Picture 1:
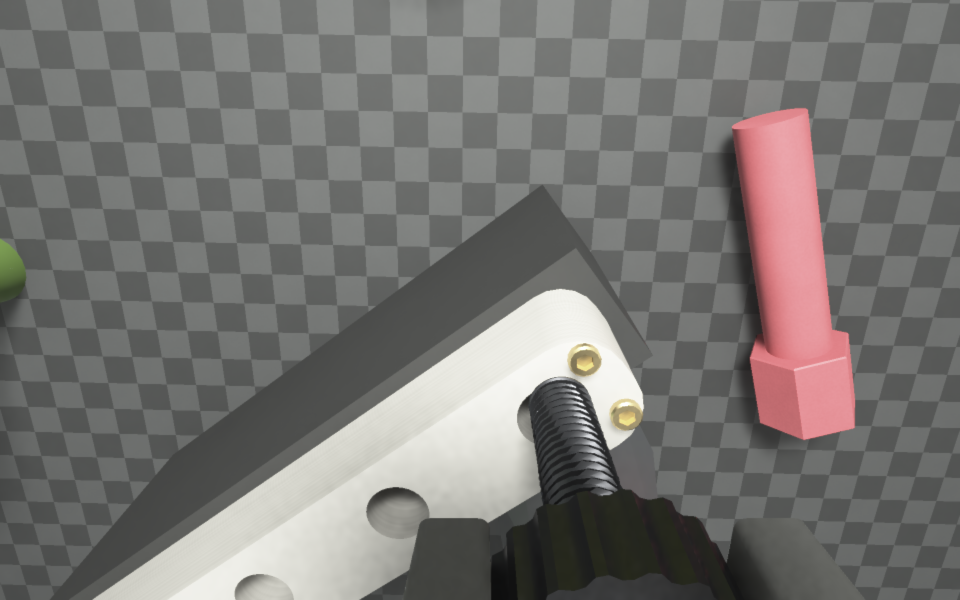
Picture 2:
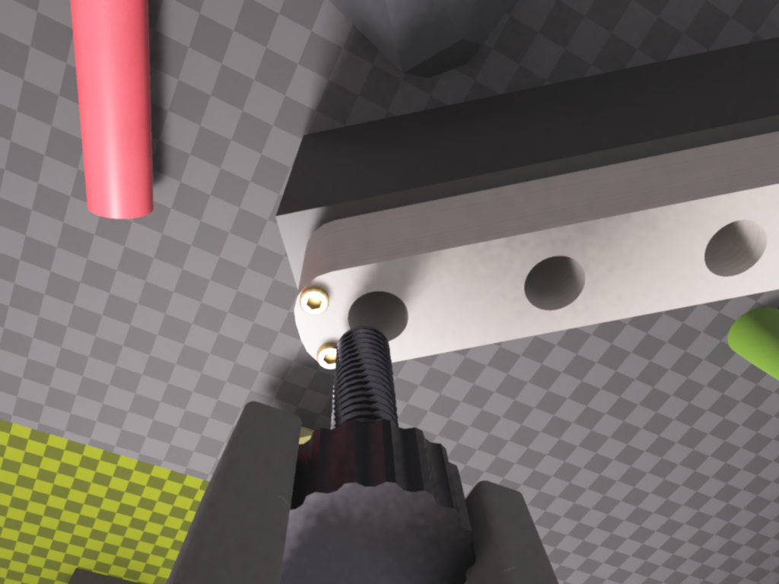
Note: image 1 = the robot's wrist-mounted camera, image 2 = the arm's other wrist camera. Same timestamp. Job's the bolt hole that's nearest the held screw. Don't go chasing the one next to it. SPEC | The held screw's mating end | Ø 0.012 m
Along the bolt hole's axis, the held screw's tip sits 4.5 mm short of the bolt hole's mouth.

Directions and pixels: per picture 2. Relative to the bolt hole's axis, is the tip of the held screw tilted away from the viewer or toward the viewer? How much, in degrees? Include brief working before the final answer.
Tip at [363, 348]
50 mm back along its center line: [367, 540]
If it were straight, that would be at [368, 549]
The difference has a component of 8.6 px toward the viewer
At about 4.82 px/mm, that's 8.6 / 4.82 = 1.8 mm
Its rear end leans asin(1.8 / 50) = 2° that way, so its tip points away from the viewer
So: 2° away

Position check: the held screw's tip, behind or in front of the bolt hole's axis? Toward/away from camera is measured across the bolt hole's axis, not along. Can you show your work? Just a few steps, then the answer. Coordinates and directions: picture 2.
Picture 2: tip at [363, 348], bolt hole at [378, 317]
Picture 1: tip at [559, 402], bolt hole at [550, 417]
Let g be the gap along the axis, d the offset away from picture 2's camera, and s the offset to the right in picture 2
s ≈ -3.7 mm
In picture 2 it looks 6.4 mm out along the axis: 0.51 g + 0.86 d + 0.02 s = 6.4
In picture 1 it looks -2.4 mm out along the axis: 0.53 g - 0.82 d + 0.24 s = -2.4
Solving: g = 4.6 mm, d = 4.8 mm
So: Behind
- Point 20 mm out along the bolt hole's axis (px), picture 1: [562, 481]
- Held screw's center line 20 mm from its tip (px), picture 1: [576, 470]
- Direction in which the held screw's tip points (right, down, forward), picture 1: [0.00, -0.36, 0.93]
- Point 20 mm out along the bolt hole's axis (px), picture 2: [382, 371]
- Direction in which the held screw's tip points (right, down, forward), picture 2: [-0.05, -0.44, 0.90]
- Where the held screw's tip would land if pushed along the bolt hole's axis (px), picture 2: [362, 337]
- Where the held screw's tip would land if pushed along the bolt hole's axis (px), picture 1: [557, 390]
